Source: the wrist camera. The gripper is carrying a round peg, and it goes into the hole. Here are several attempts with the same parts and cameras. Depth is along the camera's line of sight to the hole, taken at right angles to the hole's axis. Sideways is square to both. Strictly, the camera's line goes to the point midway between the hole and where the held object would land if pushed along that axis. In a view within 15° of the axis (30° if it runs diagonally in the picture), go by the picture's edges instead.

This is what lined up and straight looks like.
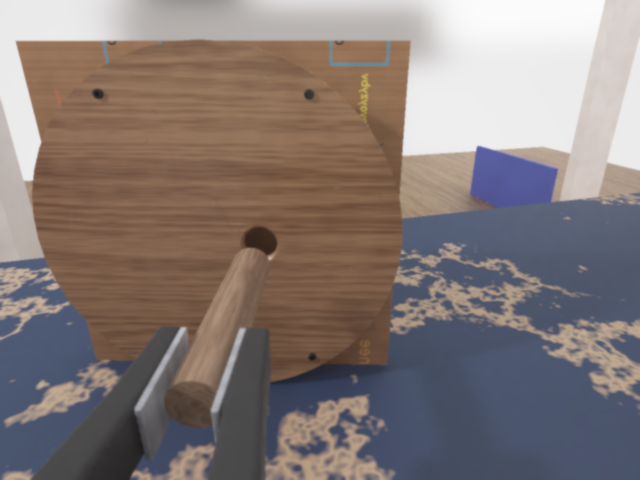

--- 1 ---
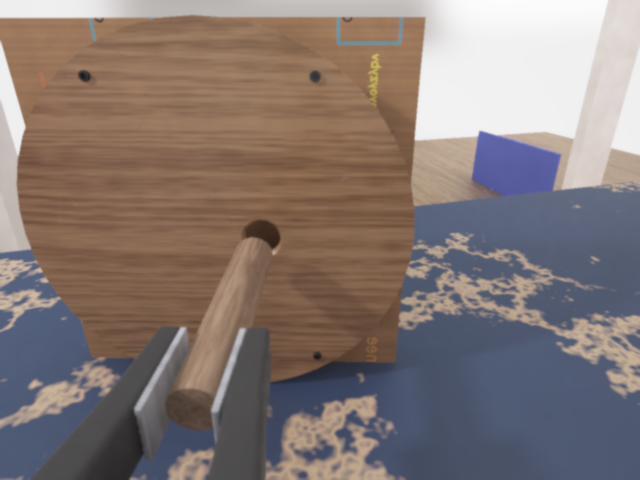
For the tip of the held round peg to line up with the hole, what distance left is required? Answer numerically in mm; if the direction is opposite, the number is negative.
-0.8
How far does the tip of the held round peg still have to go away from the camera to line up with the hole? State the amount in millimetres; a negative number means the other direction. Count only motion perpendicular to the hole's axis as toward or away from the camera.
-2.5
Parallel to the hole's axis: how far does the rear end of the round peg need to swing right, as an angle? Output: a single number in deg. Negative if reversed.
0

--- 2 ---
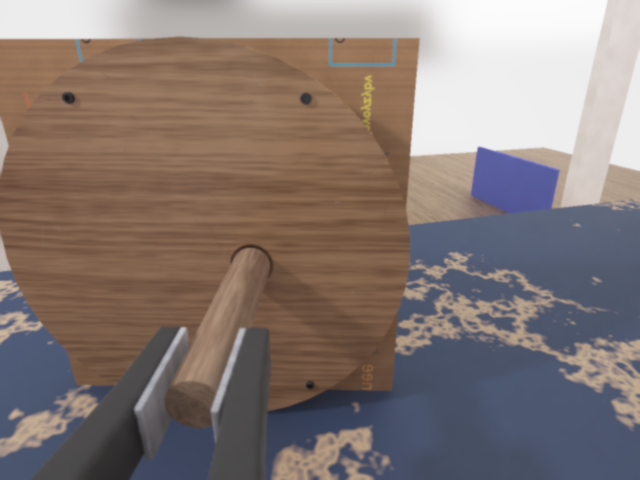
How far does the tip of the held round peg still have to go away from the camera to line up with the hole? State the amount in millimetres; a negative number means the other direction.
-0.1
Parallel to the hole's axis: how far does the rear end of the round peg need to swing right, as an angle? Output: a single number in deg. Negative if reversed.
0

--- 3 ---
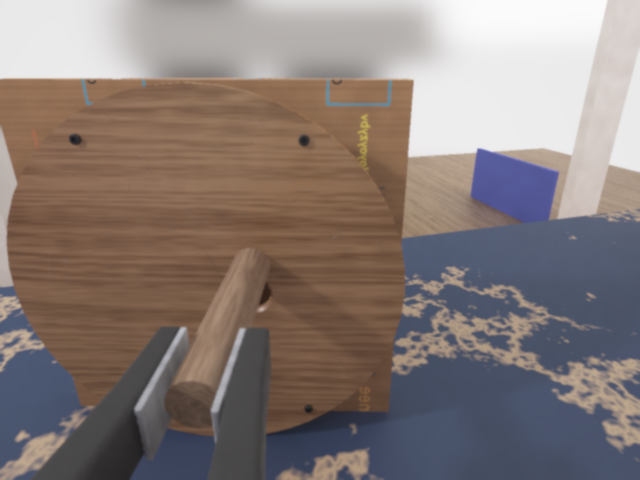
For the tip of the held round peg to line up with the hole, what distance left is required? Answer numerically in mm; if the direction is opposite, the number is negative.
-4.9
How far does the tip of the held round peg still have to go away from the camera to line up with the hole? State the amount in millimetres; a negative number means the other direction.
15.0
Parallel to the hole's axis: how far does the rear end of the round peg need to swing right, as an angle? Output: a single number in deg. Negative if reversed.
0

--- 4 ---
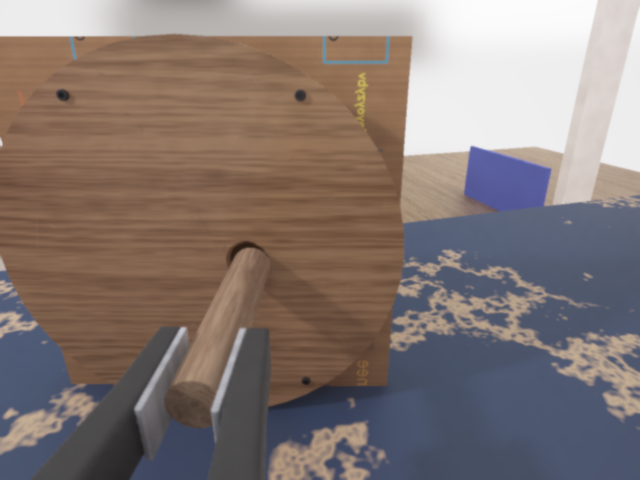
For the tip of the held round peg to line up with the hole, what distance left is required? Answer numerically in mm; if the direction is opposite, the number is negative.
2.4
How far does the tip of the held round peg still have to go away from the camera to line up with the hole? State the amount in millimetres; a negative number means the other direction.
-0.1
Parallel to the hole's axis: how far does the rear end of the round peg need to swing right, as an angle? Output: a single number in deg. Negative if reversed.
1

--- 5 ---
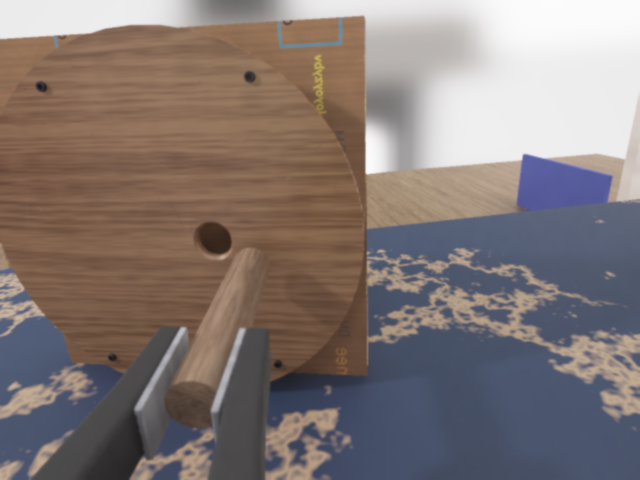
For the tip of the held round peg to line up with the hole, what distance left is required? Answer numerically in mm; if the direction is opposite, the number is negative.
20.5
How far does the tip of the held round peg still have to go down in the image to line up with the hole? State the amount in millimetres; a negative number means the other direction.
-6.6
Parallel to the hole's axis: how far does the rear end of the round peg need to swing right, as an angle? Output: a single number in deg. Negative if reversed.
-5

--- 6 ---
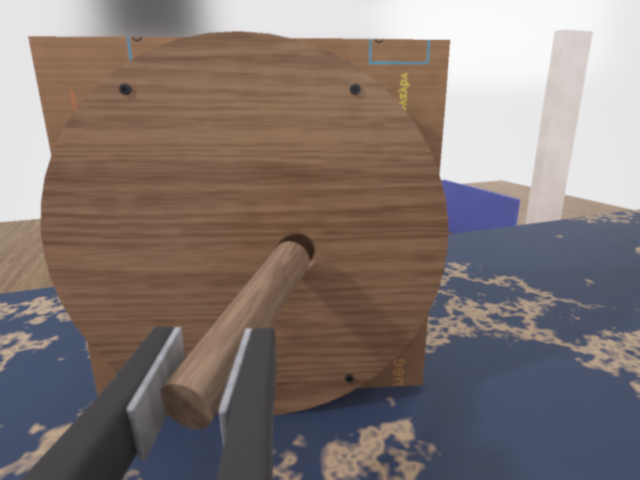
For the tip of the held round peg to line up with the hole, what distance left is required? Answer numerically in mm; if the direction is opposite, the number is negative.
-2.0
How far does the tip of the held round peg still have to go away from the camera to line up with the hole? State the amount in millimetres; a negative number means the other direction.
0.7
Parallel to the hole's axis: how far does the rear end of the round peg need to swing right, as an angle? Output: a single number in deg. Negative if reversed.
19

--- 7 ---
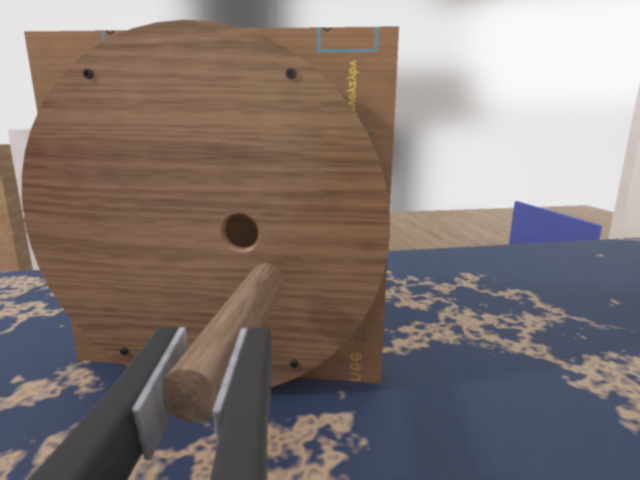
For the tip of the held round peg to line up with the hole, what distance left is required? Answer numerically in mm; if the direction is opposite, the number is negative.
15.4
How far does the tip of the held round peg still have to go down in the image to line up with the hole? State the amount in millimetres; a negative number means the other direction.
-18.3
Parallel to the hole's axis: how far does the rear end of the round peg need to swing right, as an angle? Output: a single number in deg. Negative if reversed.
0
